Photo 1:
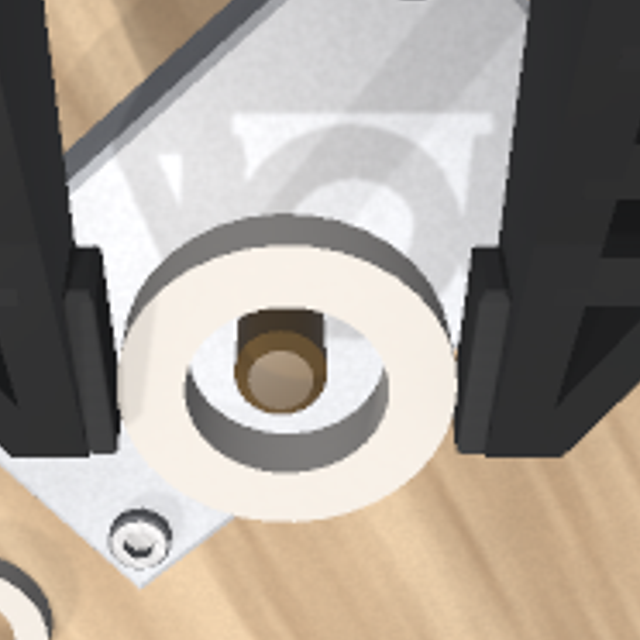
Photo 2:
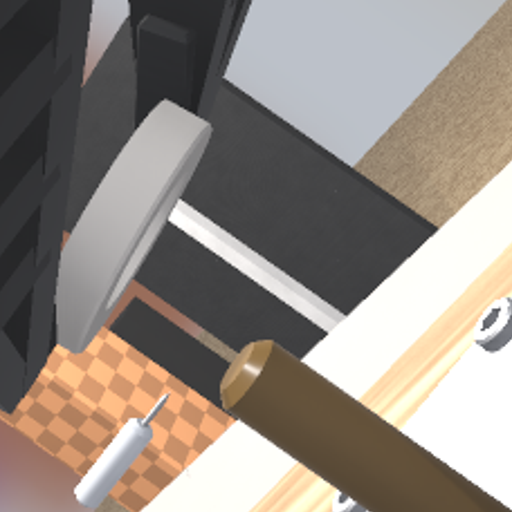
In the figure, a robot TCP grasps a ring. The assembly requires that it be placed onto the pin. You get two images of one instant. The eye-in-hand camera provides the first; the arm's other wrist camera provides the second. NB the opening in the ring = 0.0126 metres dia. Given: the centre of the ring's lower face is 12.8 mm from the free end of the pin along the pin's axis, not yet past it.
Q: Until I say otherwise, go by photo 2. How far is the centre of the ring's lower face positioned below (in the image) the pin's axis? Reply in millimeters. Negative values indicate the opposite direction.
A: -4.2

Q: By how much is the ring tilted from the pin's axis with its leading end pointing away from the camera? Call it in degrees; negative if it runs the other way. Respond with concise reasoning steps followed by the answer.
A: If it were straight, the ring would be seen about 86° from end-on
It's seen about 94° from end-on
Its back end leans 94 - 86 = 8° away from the camera, so its leading end points towards the camera
Final answer: -8

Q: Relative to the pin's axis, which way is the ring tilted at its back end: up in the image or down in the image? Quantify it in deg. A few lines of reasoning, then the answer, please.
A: Leading end at [147, 240]
10 mm back along its center line: [39, 177]
If it were straight, that would be at [43, 167]
The difference has a component of 10.4 px down in the image
At about 12.59 px/mm, that's 10.4 / 12.59 = 0.8 mm
Its back end leans asin(0.8 / 10) = 5° that way, so its leading end points up in the image
Final answer: down, 5°

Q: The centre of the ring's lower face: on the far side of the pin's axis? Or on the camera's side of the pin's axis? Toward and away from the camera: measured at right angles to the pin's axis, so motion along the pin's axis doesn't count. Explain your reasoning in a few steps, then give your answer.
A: Photo 2: leading end at [147, 240], pin at [236, 366]
Photo 1: leading end at [286, 355], pin at [280, 380]
Let g be the gap along the axis, d the offset away from photo 2's camera, and s the offset downward in photo 2
s ≈ -4.2 mm
In photo 2 it looks 11.1 mm out along the axis: 0.98 g + 0.2 d = 11.1
In photo 1 it looks -1.6 mm out along the axis: 0.45 g + 0.75 d + 0.48 s = -1.6
Solving: g = 12.8 mm, d = -7.1 mm
Final answer: camera's side
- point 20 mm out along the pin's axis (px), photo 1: [279, 526]
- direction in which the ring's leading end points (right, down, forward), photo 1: [0.00, -0.55, 0.84]
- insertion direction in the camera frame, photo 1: [0.00, -0.42, 0.91]
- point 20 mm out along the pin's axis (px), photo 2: [44, 230]
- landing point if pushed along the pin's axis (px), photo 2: [280, 335]
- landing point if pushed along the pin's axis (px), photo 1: [286, 279]

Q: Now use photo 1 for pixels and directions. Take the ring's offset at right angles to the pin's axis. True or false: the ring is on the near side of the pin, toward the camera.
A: True

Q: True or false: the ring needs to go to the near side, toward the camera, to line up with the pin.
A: False
